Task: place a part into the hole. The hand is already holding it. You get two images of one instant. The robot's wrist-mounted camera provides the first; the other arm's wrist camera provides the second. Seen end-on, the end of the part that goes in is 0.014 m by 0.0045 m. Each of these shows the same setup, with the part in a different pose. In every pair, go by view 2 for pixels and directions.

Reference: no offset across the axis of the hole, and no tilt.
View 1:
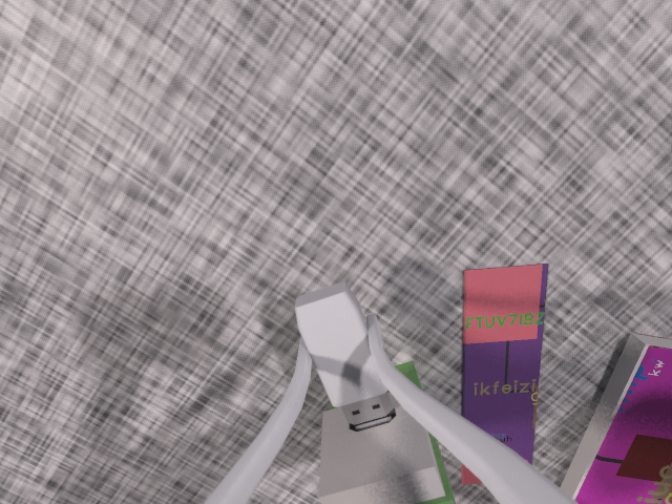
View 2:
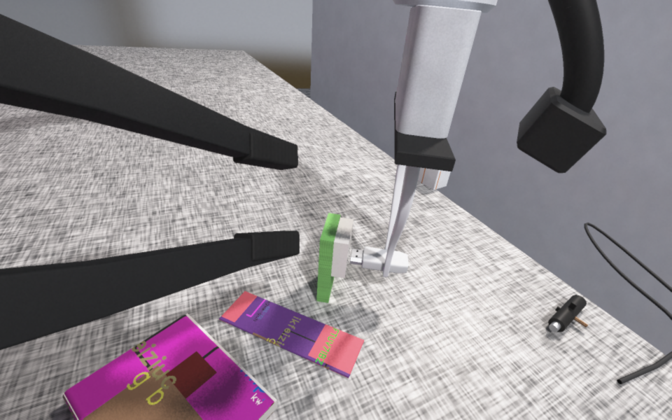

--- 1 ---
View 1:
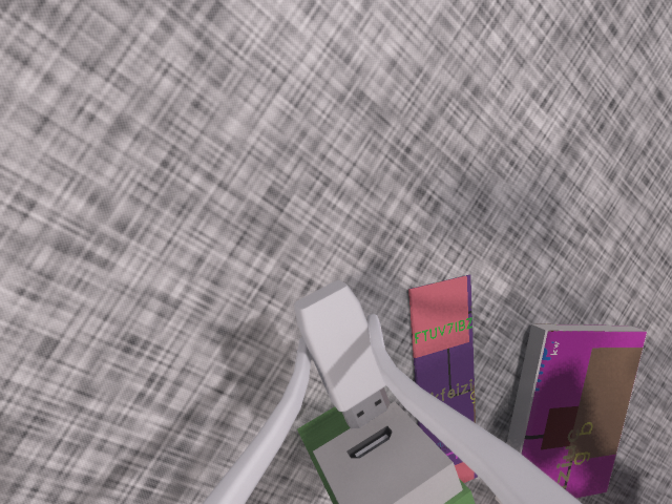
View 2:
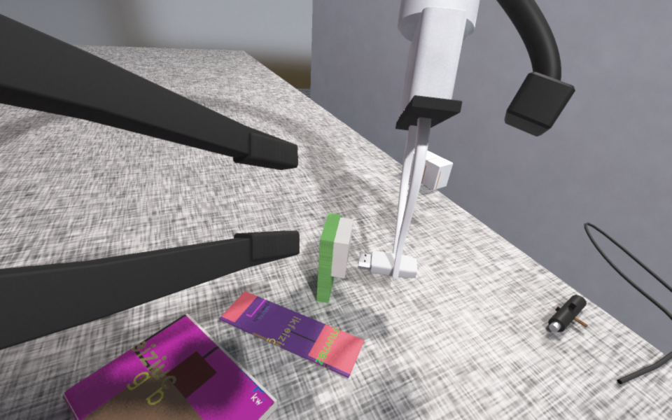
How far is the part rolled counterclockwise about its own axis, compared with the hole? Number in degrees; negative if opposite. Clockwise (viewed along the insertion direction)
2

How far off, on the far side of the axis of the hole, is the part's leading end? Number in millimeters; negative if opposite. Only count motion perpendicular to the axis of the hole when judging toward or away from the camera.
-2.1

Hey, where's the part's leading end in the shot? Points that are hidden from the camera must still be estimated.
x=359, y=259

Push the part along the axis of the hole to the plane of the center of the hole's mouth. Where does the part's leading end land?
x=347, y=257

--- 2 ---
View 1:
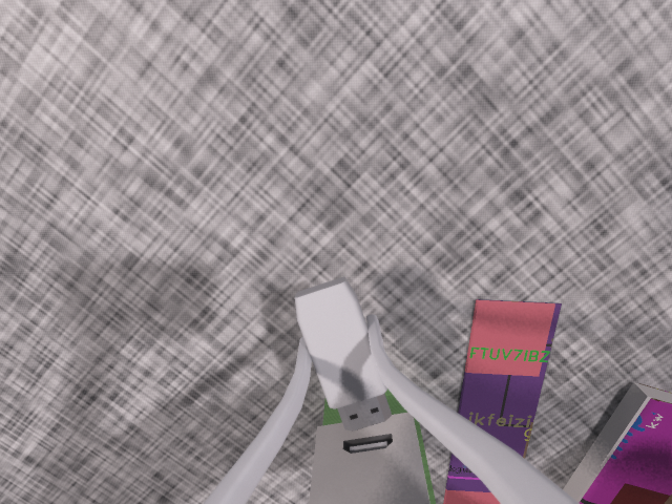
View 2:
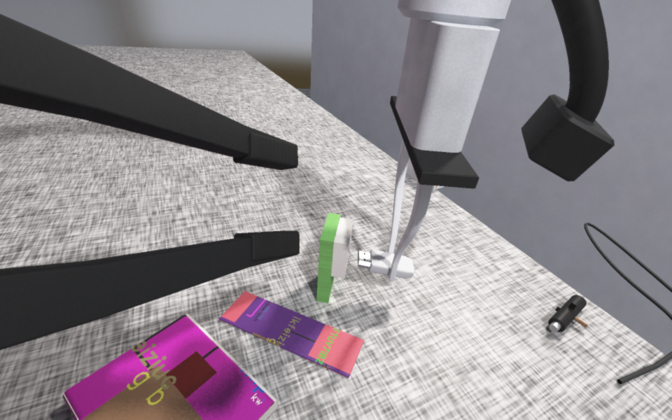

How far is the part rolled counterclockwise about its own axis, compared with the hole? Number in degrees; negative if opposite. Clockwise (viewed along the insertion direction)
4

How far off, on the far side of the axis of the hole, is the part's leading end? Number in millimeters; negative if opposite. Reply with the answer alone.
-1.5

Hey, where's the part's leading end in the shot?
x=358, y=257

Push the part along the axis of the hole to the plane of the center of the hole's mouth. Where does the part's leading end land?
x=348, y=256

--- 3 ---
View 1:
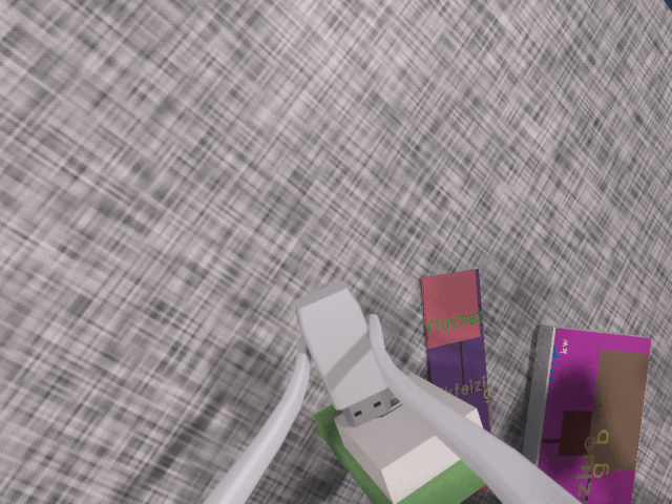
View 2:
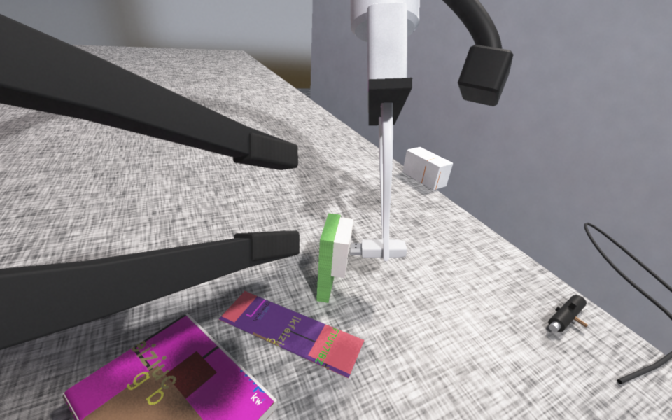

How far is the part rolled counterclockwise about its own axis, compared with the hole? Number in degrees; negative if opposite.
-13

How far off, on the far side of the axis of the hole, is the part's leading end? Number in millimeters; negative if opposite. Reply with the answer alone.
6.0

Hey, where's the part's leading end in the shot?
x=350, y=248

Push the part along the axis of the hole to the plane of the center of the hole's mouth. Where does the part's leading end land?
x=349, y=248

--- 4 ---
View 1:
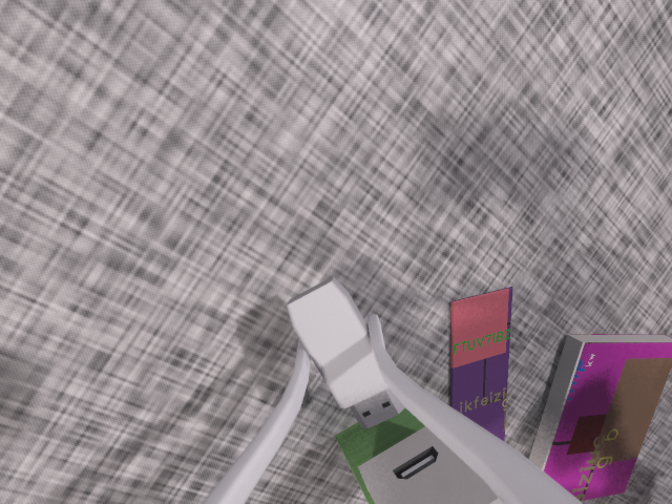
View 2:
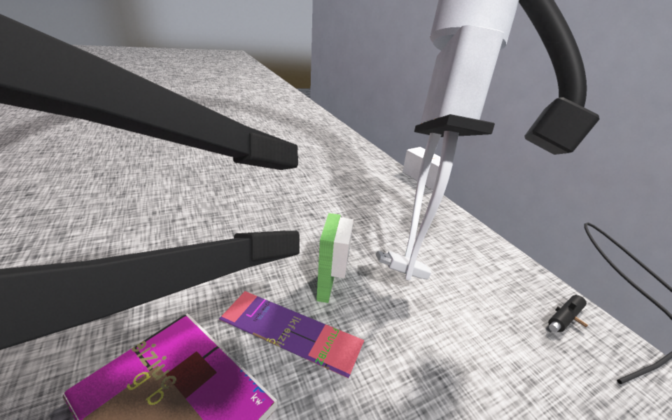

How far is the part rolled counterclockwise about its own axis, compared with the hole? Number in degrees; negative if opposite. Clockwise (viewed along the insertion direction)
-20

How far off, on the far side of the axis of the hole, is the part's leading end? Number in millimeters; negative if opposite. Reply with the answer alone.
3.7

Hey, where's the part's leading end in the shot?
x=378, y=255

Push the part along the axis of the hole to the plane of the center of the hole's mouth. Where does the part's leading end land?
x=349, y=251

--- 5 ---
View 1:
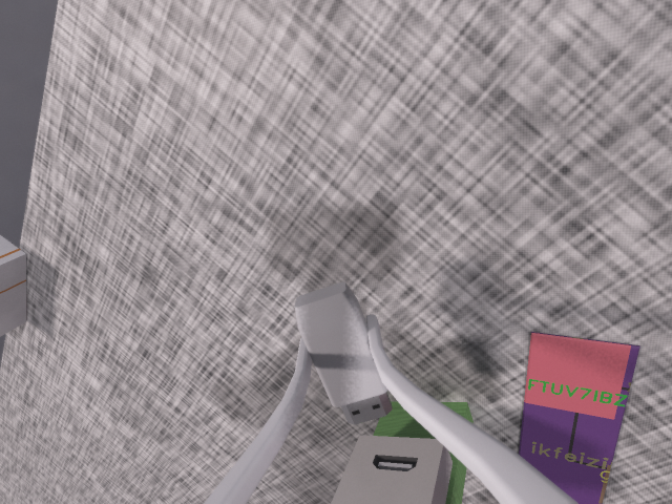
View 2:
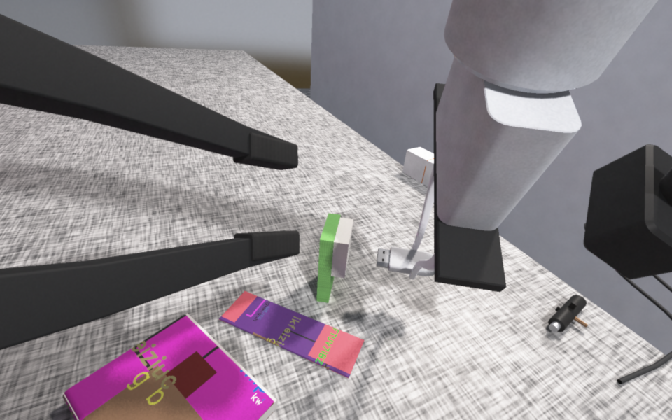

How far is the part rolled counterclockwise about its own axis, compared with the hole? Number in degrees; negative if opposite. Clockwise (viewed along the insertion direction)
23

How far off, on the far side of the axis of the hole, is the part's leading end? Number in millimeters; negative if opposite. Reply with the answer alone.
-1.3

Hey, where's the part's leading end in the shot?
x=377, y=256

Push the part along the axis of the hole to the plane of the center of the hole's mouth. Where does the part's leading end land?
x=348, y=252
